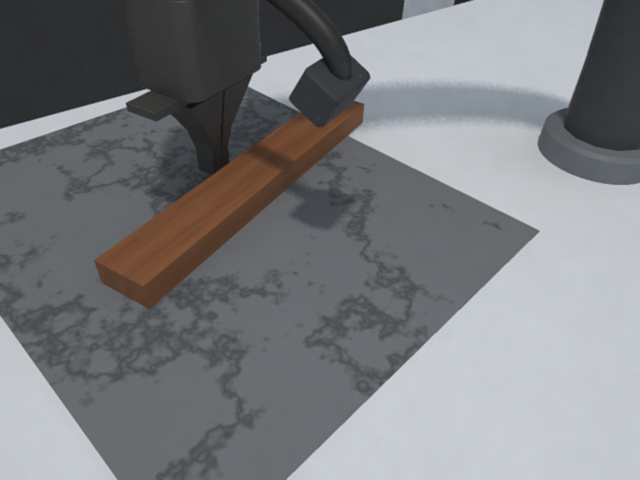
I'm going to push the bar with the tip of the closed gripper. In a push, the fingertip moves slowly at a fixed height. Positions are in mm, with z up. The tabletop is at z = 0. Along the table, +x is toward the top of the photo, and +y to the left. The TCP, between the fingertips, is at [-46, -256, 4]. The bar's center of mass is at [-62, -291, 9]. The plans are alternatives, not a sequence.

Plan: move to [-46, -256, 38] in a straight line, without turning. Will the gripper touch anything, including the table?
No

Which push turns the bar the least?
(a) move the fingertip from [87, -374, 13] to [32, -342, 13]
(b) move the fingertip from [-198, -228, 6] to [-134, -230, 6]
(a)

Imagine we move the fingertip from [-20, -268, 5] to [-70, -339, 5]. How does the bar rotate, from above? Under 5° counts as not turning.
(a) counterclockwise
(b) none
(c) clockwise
c

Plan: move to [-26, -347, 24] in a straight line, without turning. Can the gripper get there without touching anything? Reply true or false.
false

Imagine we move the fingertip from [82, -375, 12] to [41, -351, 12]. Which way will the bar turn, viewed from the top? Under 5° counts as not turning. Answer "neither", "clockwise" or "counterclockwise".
neither

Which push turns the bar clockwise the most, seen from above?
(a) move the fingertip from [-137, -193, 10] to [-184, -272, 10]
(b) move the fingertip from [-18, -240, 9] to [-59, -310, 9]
(b)

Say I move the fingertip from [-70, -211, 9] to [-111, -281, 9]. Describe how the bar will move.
It slides, and turns counterclockwise by about 20° (seen from above).

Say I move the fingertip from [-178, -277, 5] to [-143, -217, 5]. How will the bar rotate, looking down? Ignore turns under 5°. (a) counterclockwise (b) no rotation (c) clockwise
c

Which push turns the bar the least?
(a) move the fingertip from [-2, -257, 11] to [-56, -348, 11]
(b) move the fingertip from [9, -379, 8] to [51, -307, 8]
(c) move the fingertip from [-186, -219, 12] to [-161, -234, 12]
(c)

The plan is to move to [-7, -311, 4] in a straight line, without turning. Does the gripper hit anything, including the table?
Yes
